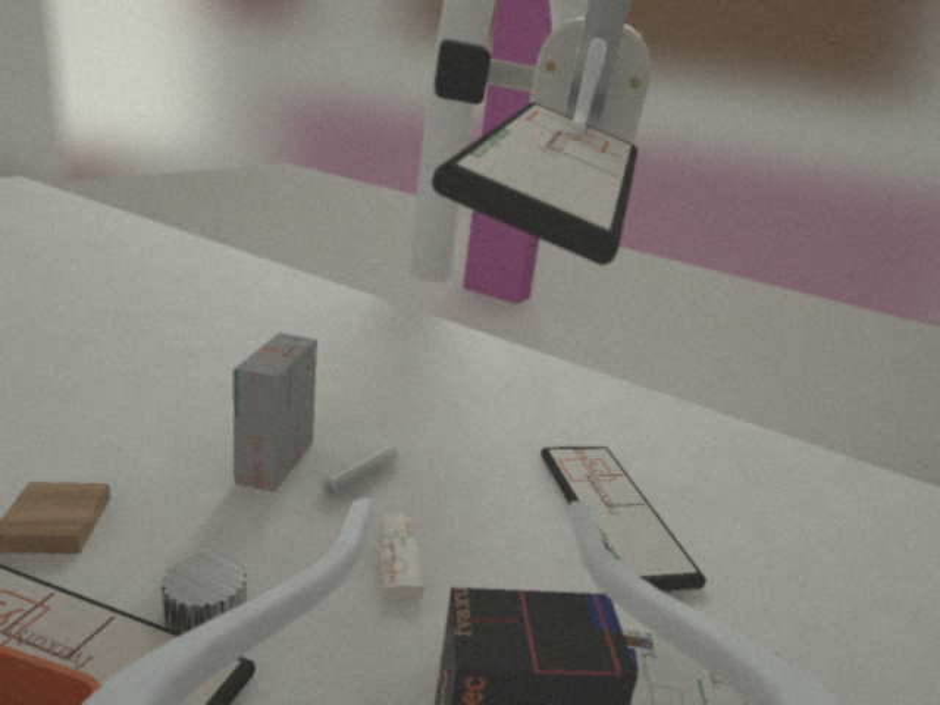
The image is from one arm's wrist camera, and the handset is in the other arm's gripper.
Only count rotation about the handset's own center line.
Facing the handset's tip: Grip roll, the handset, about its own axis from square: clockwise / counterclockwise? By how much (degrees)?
11° clockwise

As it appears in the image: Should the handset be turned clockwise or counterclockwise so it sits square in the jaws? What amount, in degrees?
11° counterclockwise
